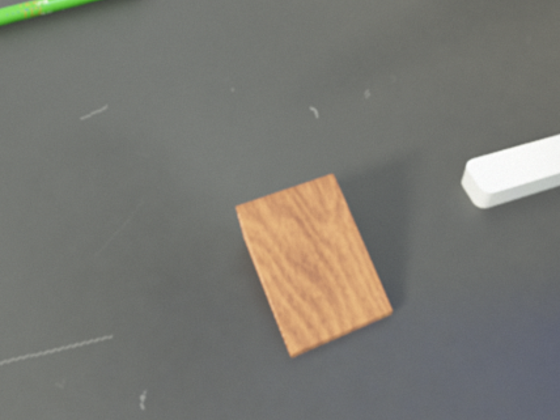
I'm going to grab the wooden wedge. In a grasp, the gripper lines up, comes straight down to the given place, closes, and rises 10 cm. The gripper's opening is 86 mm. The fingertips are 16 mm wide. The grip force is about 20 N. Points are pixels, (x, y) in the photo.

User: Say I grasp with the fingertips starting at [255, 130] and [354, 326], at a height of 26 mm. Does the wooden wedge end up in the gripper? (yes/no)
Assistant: no
